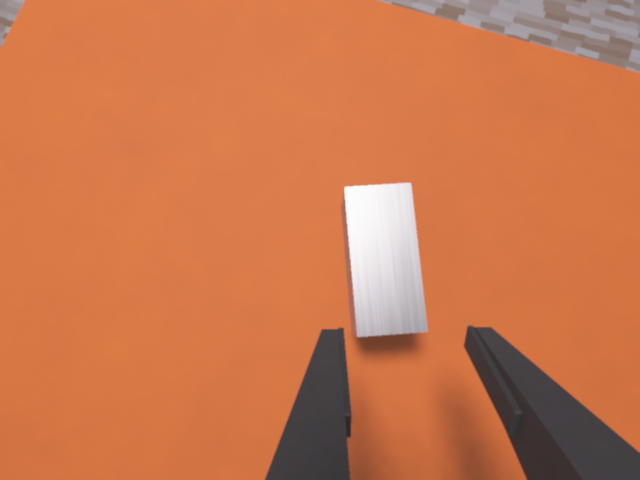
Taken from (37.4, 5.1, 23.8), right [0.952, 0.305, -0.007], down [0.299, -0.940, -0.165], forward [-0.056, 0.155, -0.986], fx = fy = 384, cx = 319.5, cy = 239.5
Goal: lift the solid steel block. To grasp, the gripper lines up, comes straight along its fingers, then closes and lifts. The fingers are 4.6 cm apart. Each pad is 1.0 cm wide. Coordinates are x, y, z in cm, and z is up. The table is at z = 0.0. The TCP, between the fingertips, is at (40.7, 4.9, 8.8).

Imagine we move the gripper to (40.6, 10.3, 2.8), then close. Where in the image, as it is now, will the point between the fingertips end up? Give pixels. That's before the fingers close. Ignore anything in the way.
(405, 231)

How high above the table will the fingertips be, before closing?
2.8 cm

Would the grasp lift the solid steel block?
No
